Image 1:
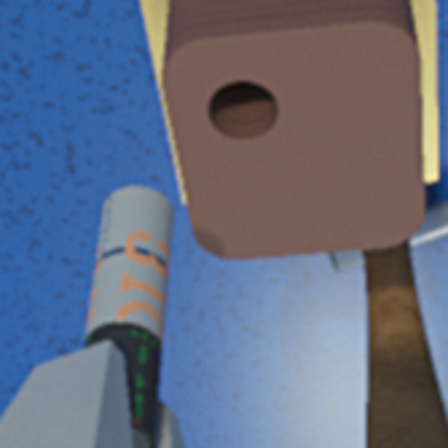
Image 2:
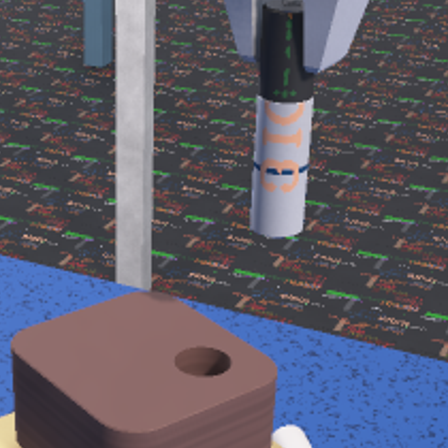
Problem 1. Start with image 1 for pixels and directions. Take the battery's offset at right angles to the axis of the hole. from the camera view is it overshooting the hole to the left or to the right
to the left
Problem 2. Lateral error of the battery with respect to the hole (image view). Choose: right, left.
Left
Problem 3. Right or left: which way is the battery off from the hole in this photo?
It's off to the left.
